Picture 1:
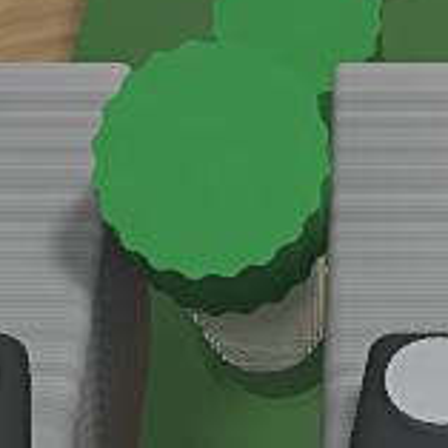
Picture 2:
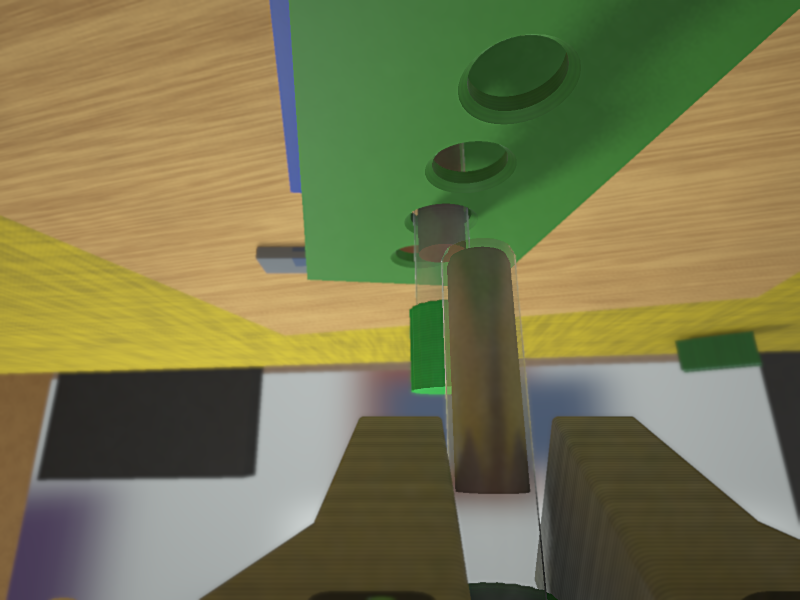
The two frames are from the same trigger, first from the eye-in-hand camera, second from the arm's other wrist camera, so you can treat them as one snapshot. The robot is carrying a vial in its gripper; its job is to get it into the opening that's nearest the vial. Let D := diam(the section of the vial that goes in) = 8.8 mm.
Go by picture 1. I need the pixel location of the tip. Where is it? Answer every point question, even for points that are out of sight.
(266, 305)
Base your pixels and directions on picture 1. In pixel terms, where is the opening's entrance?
(278, 325)
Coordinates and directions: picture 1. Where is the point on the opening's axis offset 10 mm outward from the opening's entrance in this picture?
(268, 300)
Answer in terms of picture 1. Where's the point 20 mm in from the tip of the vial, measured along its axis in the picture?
(247, 256)
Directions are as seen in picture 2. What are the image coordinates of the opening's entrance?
(470, 169)
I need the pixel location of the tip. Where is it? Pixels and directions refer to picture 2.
(477, 253)
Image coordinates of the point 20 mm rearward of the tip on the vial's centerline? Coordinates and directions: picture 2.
(488, 424)
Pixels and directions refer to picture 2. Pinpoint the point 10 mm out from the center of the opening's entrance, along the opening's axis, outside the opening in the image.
(475, 240)
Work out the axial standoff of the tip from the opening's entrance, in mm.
12.0 mm
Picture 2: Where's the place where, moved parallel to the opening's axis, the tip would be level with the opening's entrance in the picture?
(471, 166)
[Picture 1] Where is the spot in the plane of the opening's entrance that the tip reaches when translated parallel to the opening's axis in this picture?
(277, 336)
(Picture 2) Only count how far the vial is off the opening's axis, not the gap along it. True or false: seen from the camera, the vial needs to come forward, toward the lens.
False
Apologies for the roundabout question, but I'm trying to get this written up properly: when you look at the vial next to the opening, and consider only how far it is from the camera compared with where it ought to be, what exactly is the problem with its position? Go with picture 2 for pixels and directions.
It's too close to the camera
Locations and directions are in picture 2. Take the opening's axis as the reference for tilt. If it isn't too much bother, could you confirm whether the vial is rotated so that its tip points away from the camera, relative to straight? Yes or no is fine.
Yes
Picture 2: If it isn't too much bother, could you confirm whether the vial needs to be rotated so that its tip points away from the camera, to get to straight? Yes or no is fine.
No
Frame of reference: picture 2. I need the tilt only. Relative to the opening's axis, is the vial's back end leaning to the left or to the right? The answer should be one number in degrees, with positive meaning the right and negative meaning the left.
-1
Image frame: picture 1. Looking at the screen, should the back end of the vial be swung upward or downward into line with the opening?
upward
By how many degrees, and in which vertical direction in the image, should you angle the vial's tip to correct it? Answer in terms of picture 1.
2° down
